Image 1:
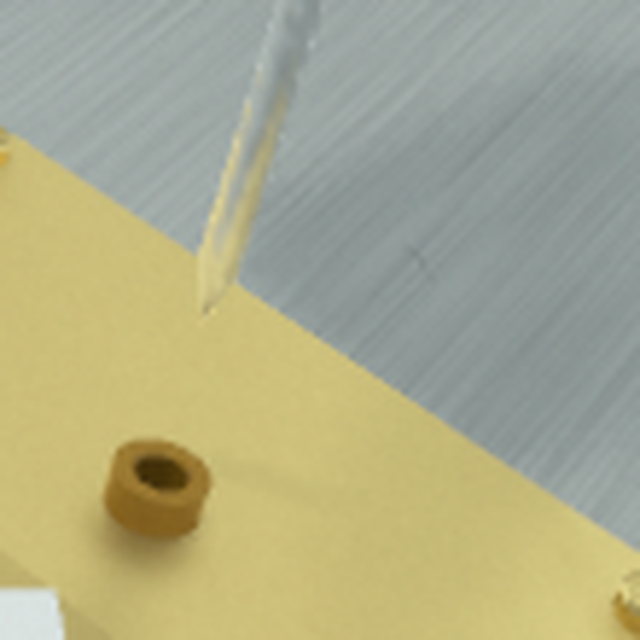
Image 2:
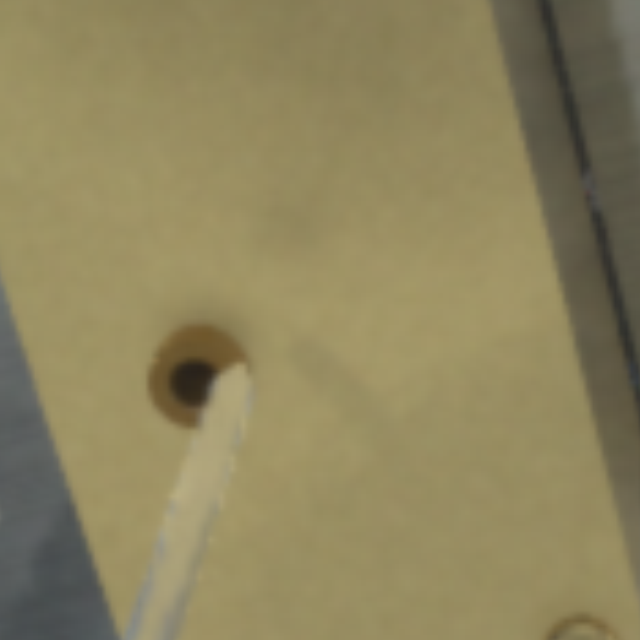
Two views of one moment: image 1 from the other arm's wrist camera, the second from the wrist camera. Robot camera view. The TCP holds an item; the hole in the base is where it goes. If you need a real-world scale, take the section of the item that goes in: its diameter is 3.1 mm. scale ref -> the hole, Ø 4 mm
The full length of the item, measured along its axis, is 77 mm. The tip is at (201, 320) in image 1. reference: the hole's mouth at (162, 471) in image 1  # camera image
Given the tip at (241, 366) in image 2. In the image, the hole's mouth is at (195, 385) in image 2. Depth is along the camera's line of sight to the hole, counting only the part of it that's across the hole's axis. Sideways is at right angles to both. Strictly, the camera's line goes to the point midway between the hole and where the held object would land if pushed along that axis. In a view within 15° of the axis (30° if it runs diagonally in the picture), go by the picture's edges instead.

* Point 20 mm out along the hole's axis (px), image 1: (234, 244)
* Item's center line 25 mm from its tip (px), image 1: (296, 18)
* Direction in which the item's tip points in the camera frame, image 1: [-0.22, 0.78, 0.58]
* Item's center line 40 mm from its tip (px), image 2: (156, 624)
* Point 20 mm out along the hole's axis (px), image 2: (154, 497)
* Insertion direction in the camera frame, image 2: [0.00, -0.40, 0.92]
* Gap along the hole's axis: 9 mm
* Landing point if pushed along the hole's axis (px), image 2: (255, 322)
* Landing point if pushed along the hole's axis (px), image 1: (171, 413)
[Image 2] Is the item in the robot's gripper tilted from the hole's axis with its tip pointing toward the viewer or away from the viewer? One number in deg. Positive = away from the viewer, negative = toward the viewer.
0
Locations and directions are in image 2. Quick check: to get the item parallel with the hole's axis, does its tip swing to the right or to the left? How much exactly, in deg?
0°
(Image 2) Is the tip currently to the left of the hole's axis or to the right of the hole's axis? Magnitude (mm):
Right, 3 mm
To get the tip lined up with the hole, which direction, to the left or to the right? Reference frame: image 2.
Left
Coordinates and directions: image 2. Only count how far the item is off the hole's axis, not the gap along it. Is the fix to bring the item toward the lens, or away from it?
Away from the lens, 7 mm.
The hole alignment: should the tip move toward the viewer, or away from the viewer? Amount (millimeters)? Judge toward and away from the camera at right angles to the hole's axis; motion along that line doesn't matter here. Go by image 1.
Toward, 7 mm
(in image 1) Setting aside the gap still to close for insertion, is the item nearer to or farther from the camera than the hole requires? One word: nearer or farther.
farther
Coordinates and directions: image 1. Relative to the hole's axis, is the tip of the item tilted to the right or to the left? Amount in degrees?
0°
